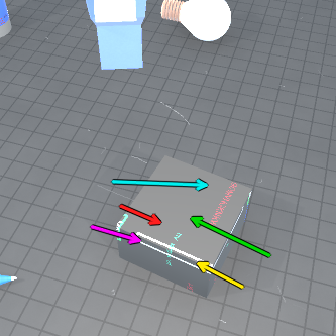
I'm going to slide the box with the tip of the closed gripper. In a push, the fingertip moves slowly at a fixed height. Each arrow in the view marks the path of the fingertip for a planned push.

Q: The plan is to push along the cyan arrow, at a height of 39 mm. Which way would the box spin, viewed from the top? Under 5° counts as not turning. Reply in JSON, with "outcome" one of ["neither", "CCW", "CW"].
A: {"outcome": "CW"}
